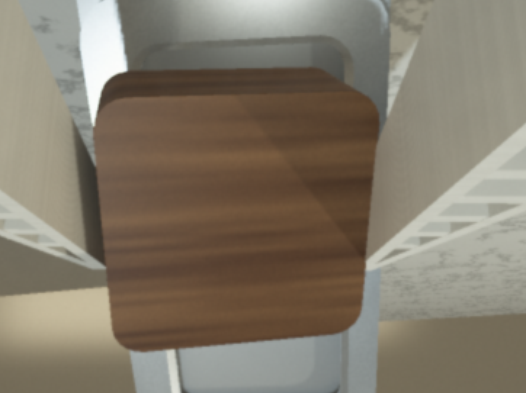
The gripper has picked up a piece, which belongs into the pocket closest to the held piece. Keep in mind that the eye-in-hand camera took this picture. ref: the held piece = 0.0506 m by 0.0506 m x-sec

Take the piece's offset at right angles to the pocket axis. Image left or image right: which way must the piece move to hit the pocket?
Image right

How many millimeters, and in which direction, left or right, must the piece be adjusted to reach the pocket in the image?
4.4 mm, right

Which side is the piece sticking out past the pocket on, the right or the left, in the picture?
left

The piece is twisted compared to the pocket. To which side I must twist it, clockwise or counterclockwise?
Counterclockwise

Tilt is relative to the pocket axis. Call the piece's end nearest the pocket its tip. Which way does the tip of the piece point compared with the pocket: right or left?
Left

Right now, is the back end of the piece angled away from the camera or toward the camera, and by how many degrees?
Toward the camera, 2 degrees

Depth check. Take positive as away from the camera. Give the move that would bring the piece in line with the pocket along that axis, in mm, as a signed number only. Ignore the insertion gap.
-1.0
